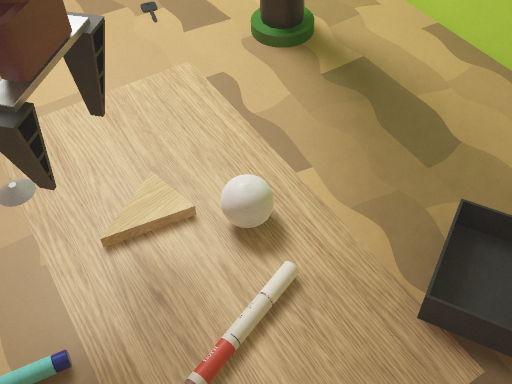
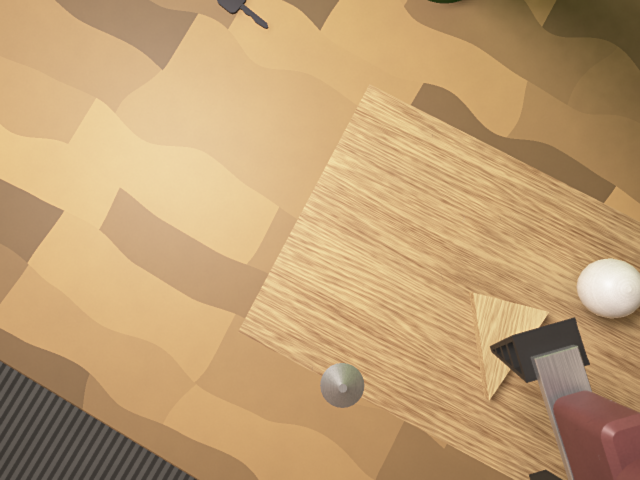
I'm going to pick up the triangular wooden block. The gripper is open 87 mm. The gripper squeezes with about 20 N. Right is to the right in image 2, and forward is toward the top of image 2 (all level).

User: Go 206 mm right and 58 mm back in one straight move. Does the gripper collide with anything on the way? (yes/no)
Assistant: no
